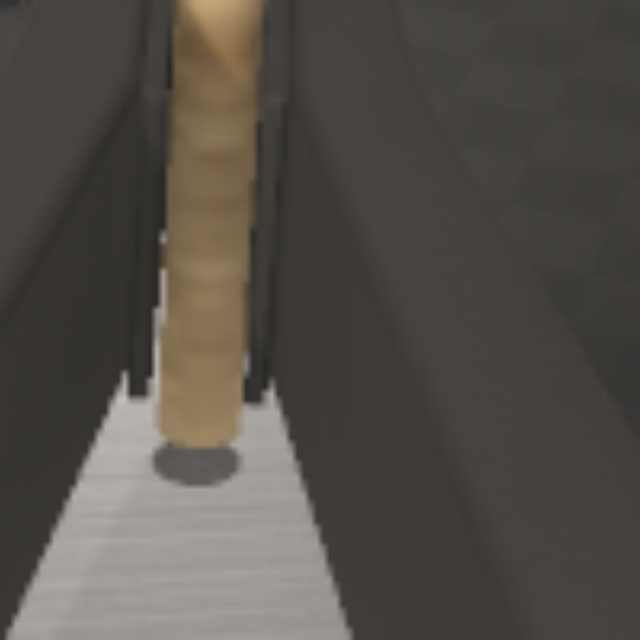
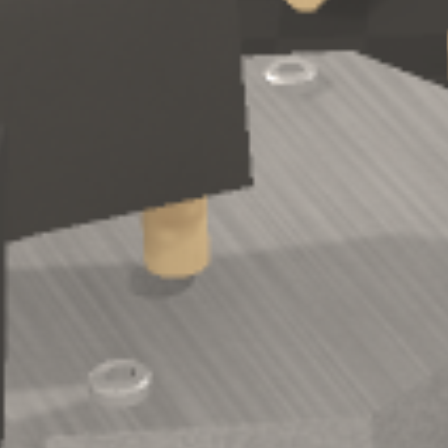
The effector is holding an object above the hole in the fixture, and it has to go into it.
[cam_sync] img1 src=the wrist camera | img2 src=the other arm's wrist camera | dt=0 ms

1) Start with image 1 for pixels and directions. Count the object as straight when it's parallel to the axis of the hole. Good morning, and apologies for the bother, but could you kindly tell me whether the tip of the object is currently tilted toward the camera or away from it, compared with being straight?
Toward
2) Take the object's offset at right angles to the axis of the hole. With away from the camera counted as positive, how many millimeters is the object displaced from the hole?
1.7 mm
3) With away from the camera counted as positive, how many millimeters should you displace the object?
-1.7 mm
